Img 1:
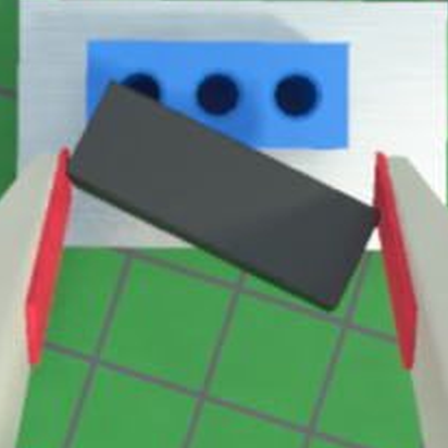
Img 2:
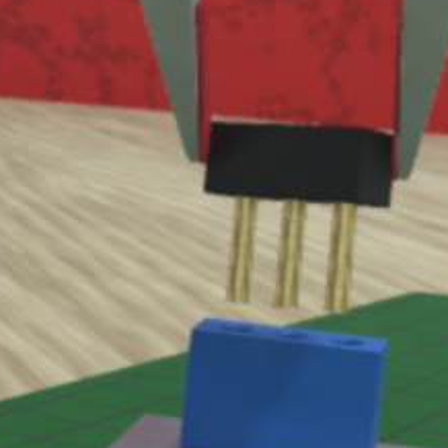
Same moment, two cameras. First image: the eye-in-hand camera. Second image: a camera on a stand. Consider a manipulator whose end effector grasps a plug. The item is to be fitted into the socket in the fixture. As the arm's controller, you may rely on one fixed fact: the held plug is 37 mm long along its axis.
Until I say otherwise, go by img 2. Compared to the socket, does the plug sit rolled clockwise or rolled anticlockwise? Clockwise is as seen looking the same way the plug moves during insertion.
Clockwise
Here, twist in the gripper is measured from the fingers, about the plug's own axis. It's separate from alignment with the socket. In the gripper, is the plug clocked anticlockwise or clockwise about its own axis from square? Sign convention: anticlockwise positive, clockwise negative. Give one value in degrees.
-26
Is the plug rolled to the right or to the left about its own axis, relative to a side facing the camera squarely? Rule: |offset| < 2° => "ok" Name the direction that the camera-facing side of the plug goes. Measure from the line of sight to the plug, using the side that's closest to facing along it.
Left
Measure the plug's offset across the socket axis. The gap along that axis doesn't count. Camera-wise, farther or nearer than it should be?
Nearer
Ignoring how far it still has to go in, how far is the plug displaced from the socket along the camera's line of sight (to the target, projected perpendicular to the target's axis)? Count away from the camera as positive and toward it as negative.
-19.1 mm
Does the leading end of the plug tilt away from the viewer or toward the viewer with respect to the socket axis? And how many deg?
9° toward
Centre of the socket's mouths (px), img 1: (217, 94)
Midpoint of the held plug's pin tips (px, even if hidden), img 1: (221, 222)
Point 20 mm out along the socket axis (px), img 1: (221, 88)
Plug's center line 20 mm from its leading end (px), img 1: (222, 207)
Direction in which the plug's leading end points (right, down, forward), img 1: [0.02, 0.15, 0.99]
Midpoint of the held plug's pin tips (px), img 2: (285, 307)
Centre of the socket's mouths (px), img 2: (291, 334)
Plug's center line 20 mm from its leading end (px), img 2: (294, 209)
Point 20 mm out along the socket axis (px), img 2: (301, 242)
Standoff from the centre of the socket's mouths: 0.88 cm
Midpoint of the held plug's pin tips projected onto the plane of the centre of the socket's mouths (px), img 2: (280, 350)
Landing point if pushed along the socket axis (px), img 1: (220, 219)
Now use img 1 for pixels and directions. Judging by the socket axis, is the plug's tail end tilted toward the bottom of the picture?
No
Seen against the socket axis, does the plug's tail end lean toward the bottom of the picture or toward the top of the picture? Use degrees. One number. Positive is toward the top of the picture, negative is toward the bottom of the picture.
9
